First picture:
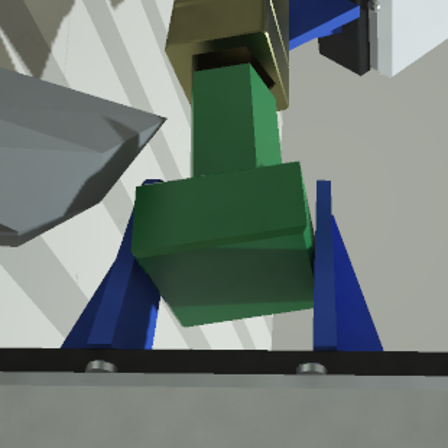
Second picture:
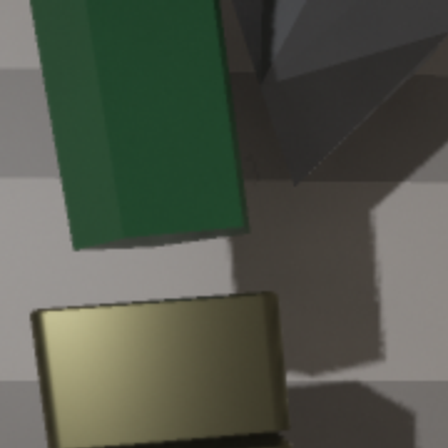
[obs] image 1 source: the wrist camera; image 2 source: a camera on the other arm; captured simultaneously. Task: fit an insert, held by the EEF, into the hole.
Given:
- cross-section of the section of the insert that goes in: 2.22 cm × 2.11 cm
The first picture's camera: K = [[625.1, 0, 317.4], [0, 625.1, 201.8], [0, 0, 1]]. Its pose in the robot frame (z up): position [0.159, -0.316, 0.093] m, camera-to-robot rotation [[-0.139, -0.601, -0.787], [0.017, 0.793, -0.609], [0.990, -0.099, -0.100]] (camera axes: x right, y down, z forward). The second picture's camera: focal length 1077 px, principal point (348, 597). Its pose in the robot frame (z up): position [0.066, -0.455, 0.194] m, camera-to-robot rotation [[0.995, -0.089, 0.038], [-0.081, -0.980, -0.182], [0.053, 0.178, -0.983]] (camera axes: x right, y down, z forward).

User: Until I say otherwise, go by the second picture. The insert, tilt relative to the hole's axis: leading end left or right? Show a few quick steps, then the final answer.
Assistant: Leading end at (169, 239)
20 mm back along its center line: (141, 58)
If it were straight, that would be at (149, 61)
The difference has a component of 7.6 px left
At about 8.7 px/mm, that's 7.6 / 8.7 = 0.9 mm
Its tail end leans asin(0.9 / 20) = 3° that way, so its leading end points right
Answer: right

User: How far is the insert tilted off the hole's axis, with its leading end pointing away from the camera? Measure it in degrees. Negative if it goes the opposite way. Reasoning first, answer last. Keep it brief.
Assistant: Leading end at (169, 239)
20 mm back along its center line: (141, 58)
If it were straight, that would be at (149, 61)
The difference has a component of 4.0 px closer to the camera
At about 2.66 px/mm, that's 4.0 / 2.66 = 1.5 mm
Its tail end leans asin(1.5 / 20) = 4° that way, so its leading end points farther from the camera
Answer: 4

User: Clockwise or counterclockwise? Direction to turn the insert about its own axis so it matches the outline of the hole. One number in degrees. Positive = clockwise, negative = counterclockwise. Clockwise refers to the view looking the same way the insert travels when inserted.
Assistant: -4

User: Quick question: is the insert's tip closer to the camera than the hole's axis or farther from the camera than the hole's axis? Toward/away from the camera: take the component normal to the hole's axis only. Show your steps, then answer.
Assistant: The second picture: leading end at (169, 239), hole at (162, 309)
The first picture: leading end at (230, 95), hole at (229, 80)
Let g be the gap along the axis, d the offset away from the second picture's camera, and s the offset to the right in the second picture
s ≈ 1.7 mm
In the second picture it looks 8.0 mm out along the axis: 1.0 g - 0.08 d = 8.0
In the first picture it looks 0.4 mm across the axis (right is positive): -0.91 d - 0.4 s = 0.4
Solving: g = 7.9 mm, d = -1.2 mm
Answer: closer
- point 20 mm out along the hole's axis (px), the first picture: (224, 135)
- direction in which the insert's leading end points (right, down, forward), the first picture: [-0.11, -0.80, 0.59]
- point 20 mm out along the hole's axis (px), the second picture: (143, 136)
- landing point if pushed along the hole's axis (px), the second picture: (176, 307)
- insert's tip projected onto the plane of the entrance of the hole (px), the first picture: (231, 74)
